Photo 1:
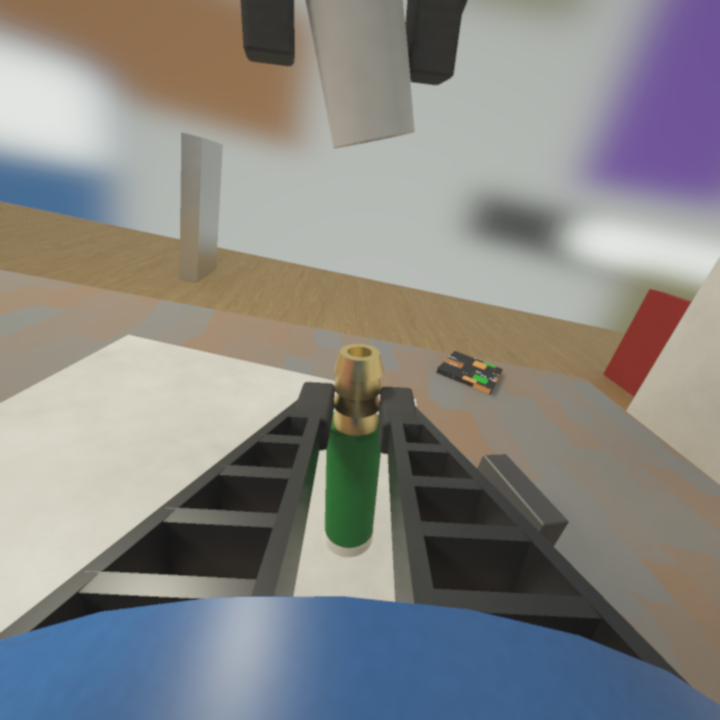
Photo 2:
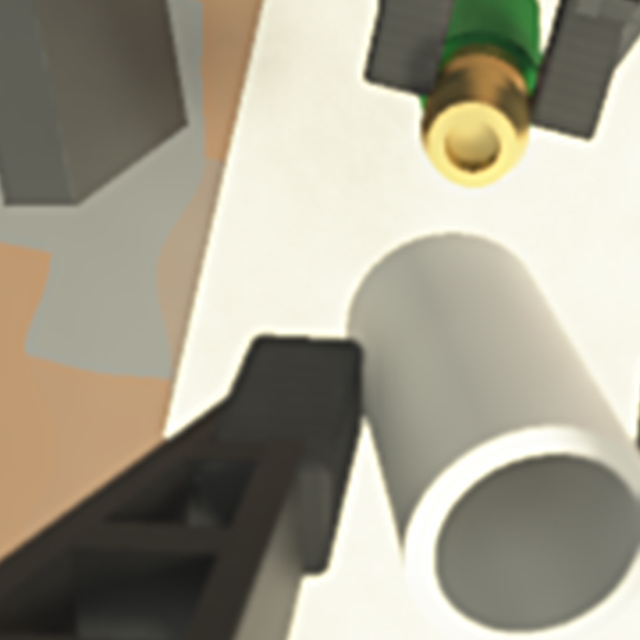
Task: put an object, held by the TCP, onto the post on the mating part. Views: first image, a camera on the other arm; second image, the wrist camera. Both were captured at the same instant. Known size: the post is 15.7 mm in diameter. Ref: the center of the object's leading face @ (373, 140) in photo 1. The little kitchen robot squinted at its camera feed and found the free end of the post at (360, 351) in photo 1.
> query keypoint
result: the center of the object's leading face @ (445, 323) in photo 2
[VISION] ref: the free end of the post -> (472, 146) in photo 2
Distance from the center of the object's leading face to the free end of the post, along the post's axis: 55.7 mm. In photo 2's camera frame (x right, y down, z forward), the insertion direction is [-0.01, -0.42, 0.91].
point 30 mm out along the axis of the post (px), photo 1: (366, 251)
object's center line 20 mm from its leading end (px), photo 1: (358, 33)
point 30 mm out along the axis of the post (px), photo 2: (460, 227)
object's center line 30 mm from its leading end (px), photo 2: (513, 484)
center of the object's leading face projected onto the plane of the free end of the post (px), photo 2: (471, 147)
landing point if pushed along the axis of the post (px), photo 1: (360, 351)
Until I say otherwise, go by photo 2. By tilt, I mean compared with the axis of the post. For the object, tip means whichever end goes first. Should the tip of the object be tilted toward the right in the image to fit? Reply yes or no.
yes
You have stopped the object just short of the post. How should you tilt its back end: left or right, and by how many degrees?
Left, 14°
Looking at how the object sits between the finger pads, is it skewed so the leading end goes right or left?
left
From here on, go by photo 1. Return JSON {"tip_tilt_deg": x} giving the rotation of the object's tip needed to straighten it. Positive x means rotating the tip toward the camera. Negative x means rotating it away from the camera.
{"tip_tilt_deg": 4}
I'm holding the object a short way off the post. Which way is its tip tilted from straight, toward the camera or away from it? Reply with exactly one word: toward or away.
away
